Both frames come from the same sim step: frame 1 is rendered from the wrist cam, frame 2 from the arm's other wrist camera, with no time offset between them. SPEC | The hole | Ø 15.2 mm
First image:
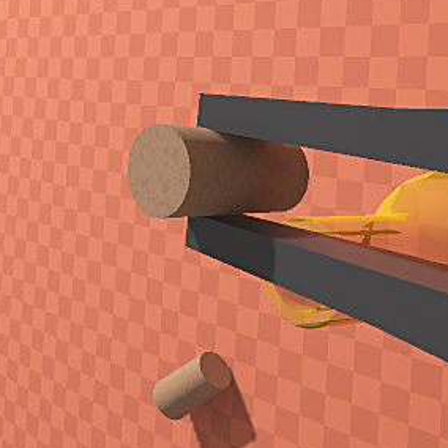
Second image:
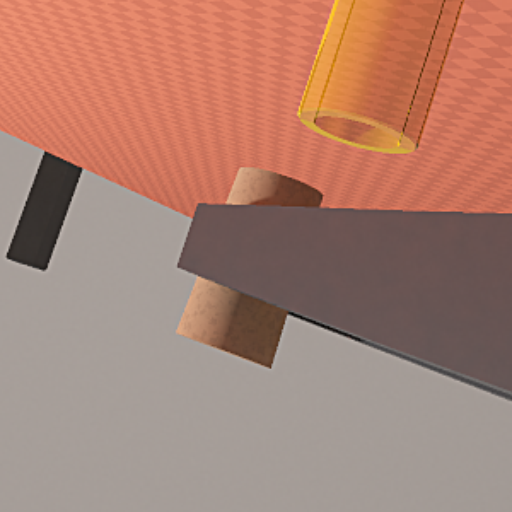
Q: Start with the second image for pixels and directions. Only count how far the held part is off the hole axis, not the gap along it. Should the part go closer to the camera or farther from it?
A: Farther
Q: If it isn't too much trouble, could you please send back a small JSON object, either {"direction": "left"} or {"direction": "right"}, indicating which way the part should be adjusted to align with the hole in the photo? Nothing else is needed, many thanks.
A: {"direction": "right"}
